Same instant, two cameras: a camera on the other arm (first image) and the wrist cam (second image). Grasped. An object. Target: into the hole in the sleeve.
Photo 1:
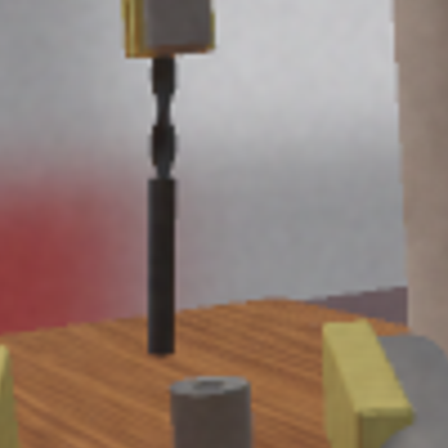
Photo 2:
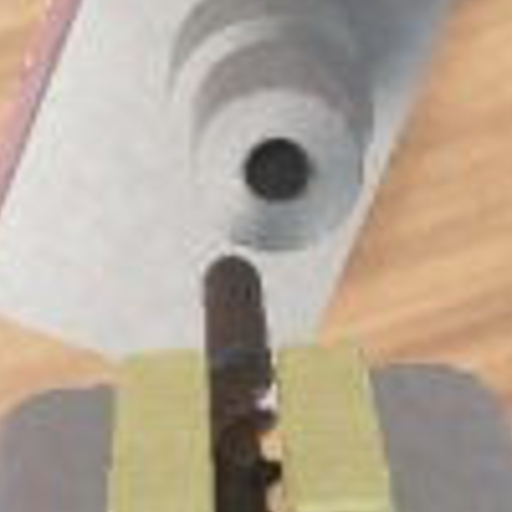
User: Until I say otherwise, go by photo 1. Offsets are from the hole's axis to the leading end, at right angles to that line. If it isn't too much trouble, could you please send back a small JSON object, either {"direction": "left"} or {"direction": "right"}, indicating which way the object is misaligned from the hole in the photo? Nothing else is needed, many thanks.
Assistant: {"direction": "left"}
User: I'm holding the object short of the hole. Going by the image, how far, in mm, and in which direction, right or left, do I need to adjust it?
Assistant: 7.9 mm, right
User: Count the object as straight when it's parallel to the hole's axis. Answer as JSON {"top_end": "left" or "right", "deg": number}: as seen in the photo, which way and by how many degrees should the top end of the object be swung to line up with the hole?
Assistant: {"top_end": "left", "deg": 5}
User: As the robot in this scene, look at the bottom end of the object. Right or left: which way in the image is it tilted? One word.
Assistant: left
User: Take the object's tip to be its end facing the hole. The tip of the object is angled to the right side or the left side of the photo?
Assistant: It is angled to the left side.
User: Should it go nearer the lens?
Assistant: Yes
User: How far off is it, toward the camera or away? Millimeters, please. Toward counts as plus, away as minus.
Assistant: -3.0 mm
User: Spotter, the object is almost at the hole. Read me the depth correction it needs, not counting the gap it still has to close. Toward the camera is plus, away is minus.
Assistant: +3.0 mm
